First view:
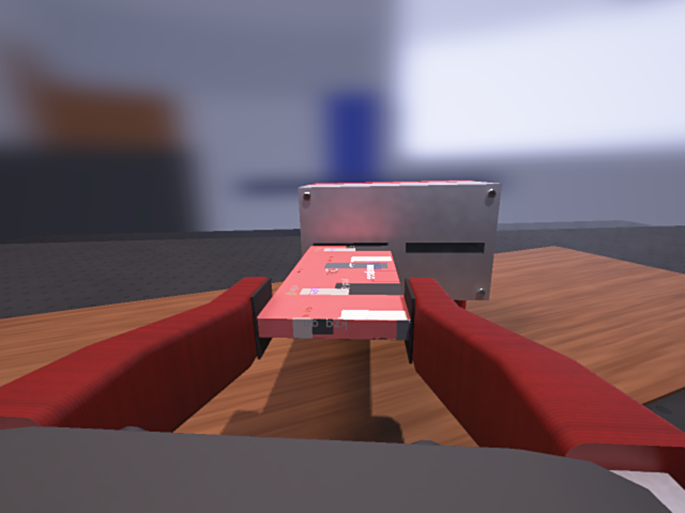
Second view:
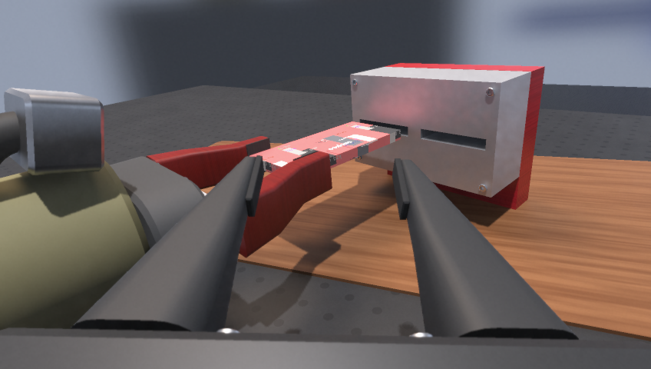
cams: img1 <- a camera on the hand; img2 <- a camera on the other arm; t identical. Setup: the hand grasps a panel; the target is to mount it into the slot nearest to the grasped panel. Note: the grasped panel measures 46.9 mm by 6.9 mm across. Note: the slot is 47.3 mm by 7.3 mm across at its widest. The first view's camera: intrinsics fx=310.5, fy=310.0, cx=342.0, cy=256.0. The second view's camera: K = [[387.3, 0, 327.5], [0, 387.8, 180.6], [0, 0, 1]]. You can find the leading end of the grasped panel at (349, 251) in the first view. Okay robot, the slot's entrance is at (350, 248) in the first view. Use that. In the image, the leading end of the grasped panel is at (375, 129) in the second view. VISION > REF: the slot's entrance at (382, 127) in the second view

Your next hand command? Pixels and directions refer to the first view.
It's lined up and straight, so slide it straight in.
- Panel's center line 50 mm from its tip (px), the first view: (343, 279)
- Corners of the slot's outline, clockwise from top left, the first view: (312, 243), (388, 242), (388, 254), (313, 254)
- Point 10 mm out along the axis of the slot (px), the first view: (349, 252)
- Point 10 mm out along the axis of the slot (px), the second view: (374, 130)
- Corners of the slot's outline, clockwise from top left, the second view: (359, 118), (408, 126), (408, 136), (359, 127)
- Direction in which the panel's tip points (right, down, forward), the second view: [0.72, -0.32, 0.61]
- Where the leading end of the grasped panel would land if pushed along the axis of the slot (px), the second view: (382, 127)
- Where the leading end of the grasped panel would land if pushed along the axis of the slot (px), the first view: (350, 248)

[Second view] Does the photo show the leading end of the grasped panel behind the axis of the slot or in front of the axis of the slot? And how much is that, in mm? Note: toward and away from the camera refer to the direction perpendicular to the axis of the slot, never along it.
In front, 0.1 mm
